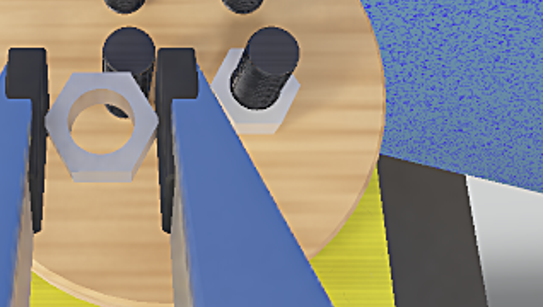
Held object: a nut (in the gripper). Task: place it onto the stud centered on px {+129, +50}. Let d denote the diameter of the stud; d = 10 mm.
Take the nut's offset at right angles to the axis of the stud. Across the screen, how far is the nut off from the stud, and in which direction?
4 mm to the left

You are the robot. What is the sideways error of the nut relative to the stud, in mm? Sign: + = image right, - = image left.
-4 mm

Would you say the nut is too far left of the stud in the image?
Yes

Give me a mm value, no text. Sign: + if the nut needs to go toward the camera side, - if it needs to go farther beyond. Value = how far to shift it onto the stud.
-18

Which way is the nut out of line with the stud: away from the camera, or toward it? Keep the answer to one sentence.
It is out of line toward the camera.
